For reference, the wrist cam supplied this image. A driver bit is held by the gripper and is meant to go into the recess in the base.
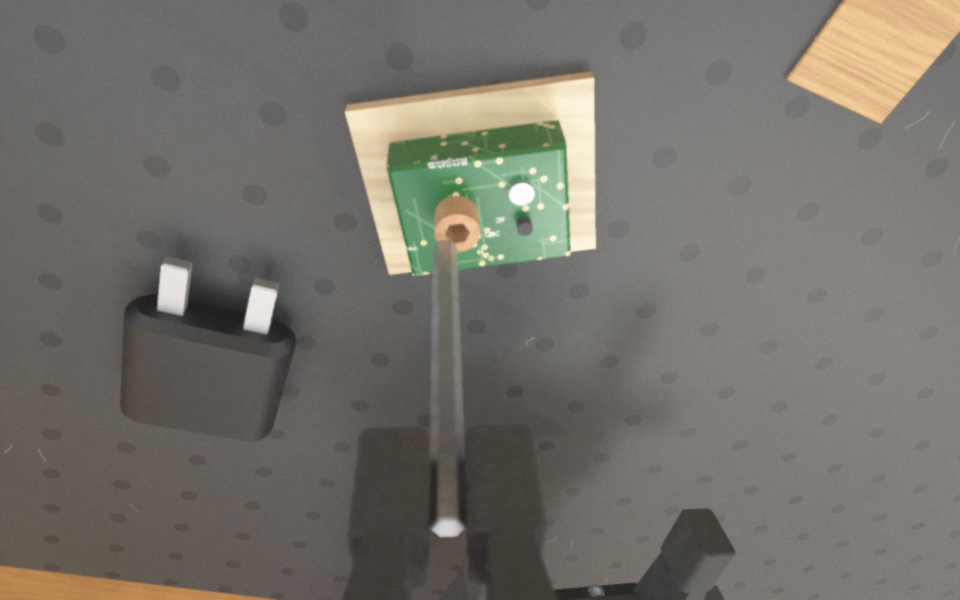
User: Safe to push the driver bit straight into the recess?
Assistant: Not yet. Twist the driver bit 8° counterclockwise, as seen from its tail end. Shift the driver bit 2.9 mm right and 3.8 mm towards the camera. Then slide it straight in.
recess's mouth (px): (457, 233)
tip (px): (444, 248)
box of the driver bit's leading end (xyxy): [433, 239, 456, 256]
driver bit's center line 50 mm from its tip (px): (446, 425)
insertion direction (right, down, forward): [-0.06, -0.64, 0.76]
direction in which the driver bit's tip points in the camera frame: [-0.06, -0.64, 0.77]
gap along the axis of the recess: 0.2 mm
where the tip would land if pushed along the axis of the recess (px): (444, 247)
